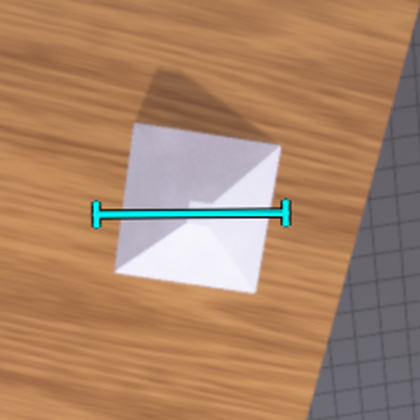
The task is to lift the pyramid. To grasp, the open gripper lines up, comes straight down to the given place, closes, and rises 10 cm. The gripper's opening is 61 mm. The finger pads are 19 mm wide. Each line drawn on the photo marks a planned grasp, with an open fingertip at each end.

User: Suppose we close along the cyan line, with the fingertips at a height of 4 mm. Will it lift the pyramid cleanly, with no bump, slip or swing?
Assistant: No.
